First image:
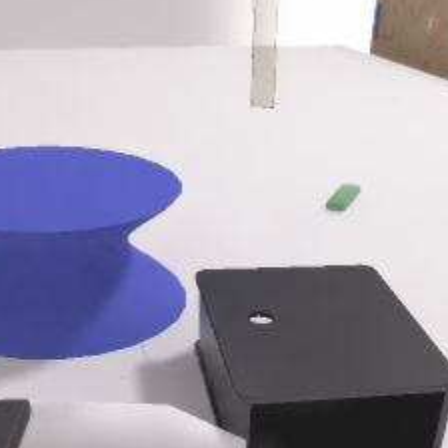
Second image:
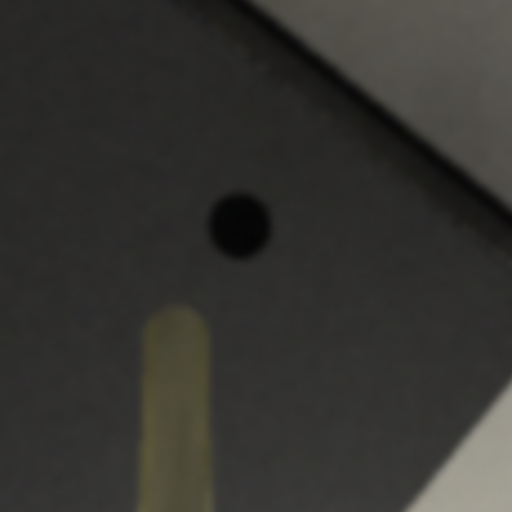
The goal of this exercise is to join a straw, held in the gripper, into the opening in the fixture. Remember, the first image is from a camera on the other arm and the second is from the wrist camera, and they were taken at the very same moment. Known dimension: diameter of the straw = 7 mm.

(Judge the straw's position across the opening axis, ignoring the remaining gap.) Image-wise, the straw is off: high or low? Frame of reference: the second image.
High
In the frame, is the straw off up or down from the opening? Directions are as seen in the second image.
up
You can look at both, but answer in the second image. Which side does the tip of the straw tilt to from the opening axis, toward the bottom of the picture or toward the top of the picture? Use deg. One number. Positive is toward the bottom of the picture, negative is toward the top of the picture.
-5
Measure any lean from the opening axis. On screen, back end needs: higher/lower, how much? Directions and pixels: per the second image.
Higher, 5°
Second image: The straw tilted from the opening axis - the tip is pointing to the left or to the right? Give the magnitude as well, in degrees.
Left, 7°
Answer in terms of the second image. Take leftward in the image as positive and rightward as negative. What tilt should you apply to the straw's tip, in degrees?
-7°
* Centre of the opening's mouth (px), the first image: [260, 317]
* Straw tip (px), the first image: [262, 107]
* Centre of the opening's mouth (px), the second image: [239, 226]
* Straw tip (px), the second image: [176, 337]
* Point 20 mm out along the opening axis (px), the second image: [223, 265]
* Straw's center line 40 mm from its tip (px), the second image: [175, 490]
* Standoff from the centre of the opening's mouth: 69 mm
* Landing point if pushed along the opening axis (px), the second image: [242, 191]
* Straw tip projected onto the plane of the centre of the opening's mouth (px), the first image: [251, 320]
